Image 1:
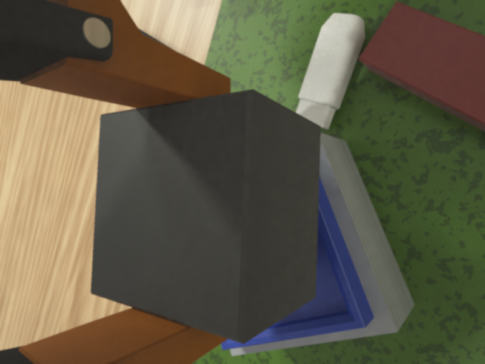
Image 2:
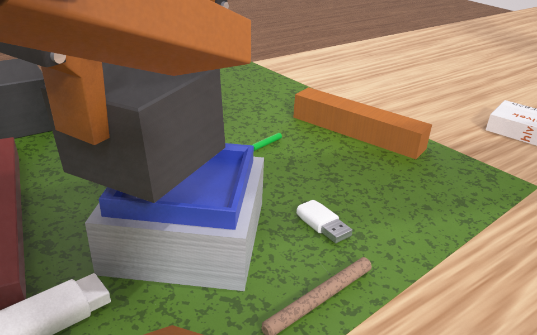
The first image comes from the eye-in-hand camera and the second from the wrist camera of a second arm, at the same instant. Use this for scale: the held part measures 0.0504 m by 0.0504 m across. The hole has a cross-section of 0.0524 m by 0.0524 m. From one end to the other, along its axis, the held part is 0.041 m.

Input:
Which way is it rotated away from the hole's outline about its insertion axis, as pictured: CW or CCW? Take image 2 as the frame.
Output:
CW

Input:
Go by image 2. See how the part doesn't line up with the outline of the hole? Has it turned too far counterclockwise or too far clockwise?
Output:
clockwise
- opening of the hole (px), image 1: (256, 256)
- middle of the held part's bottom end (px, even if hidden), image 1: (247, 206)
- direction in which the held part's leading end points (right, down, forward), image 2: [0.02, 0.86, 0.52]
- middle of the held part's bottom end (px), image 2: (147, 160)

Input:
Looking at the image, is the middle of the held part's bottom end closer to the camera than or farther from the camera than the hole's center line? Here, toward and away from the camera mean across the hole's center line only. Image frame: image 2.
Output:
closer
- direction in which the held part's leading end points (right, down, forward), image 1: [0.55, 0.05, 0.84]
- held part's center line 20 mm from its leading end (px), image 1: (210, 207)

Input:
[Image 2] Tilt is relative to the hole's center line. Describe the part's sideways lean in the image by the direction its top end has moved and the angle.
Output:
Left, 4°
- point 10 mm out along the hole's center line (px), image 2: (182, 151)

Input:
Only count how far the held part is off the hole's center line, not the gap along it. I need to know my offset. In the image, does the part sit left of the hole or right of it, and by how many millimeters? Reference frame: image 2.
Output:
Left of it, 16.2 mm

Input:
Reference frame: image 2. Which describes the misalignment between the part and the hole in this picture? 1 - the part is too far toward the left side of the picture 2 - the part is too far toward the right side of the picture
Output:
1
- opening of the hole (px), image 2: (183, 169)
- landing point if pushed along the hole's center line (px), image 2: (150, 184)
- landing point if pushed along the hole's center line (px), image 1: (267, 205)
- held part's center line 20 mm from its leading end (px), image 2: (141, 120)
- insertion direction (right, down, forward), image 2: [-0.04, 0.86, 0.51]
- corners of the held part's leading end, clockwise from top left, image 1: (196, 139), (318, 130), (314, 292), (190, 268)
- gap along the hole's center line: 12.8 mm
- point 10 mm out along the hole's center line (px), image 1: (241, 261)
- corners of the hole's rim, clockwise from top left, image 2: (148, 139), (244, 148), (227, 204), (111, 193)
